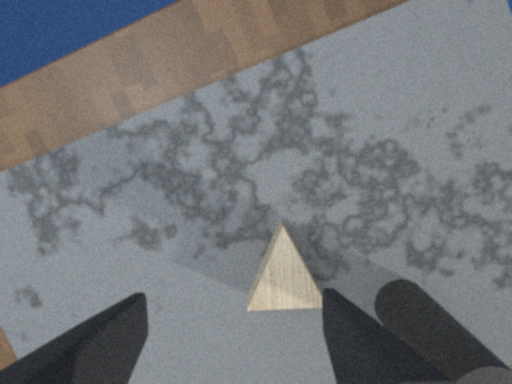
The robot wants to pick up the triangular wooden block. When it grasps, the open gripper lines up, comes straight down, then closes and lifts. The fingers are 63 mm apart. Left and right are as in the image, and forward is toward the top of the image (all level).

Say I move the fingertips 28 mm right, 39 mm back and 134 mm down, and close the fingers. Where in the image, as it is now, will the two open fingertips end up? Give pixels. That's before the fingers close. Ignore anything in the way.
(240, 282) and (329, 280)

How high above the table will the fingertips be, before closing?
26 mm

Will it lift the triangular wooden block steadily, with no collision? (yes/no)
yes
